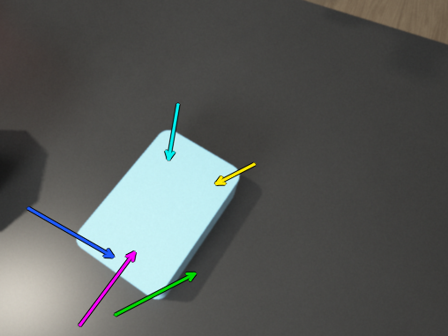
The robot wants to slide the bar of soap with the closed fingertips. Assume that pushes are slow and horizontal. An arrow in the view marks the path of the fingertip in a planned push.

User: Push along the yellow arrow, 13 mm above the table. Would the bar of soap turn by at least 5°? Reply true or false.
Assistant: false
